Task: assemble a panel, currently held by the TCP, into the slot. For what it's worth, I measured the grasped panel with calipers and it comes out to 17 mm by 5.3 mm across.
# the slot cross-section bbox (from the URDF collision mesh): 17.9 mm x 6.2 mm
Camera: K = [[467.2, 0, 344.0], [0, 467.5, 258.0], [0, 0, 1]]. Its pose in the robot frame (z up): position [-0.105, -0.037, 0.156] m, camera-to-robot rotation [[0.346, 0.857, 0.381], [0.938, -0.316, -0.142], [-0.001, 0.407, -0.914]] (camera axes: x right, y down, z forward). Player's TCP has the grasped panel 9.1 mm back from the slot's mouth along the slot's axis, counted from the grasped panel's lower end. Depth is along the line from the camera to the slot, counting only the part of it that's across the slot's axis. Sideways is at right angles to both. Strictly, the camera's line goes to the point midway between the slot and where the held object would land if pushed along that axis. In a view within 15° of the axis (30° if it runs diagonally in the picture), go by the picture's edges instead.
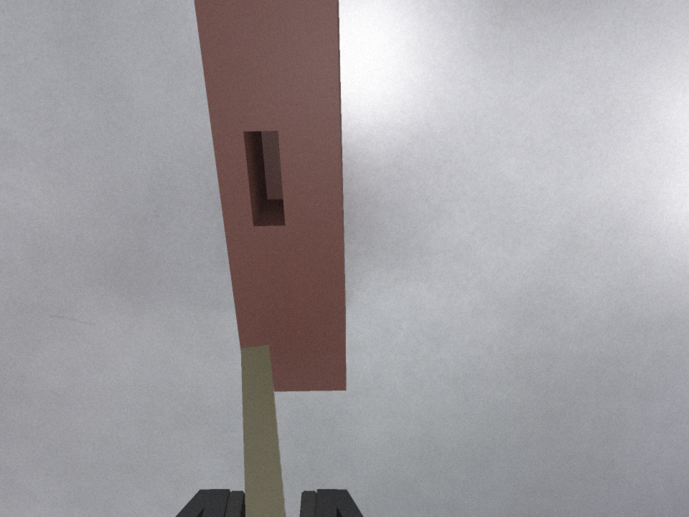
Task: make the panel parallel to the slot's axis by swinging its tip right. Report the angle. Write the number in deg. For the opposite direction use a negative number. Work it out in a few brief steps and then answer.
Tip at (258, 375)
20 mm back along its center line: (265, 469)
If it were straight, that would be at (237, 454)
The difference has a component of 31.9 px right
At about 6.09 px/mm, that's 31.9 / 6.09 = 5.2 mm
Its tail end leans asin(5.2 / 20) = 15° that way, so its tip points left
Final answer: 15
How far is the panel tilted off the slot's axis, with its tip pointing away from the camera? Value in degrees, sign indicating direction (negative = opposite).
-8
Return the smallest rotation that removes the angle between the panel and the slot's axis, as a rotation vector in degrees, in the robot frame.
[6, -16, 0]
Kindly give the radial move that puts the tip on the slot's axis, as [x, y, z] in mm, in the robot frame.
[-34.2, 15.2, 0.0]
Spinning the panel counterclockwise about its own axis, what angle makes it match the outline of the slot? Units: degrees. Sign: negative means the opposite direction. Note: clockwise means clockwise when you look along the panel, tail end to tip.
1
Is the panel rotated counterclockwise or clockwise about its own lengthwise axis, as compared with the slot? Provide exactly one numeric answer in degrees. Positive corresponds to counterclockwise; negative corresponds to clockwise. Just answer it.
-1
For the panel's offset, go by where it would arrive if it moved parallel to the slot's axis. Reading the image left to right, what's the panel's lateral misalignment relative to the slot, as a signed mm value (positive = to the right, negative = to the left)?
+11.4 mm
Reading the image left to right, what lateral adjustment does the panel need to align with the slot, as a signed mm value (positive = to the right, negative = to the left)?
-11.4 mm
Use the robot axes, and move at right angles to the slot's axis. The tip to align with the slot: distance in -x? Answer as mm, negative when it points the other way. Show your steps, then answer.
Move right ≈ -11.4 mm, along [0.67, 0.75, 0.00]
Move away from the camera ≈ -35.6 mm, along [0.75, -0.67, 0.00]
x: -11.4 × 0.67 + -35.6 × 0.75 = -34.3 mm
Final answer: 34.3
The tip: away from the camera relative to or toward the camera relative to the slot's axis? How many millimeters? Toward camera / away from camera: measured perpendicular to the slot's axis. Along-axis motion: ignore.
35.6 mm away
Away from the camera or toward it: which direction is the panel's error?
Away from the camera.
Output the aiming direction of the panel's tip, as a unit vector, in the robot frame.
[-0.27, -0.11, -0.96]
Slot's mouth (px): (265, 180)
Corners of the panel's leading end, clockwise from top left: (240, 347), (269, 344), (275, 399), (249, 403)
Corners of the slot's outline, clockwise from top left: (243, 131), (278, 130), (285, 225), (253, 226)
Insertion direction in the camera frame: [0.00, -0.41, 0.91]
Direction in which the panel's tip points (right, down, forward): [-0.20, -0.59, 0.79]
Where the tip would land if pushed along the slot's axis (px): (265, 348)
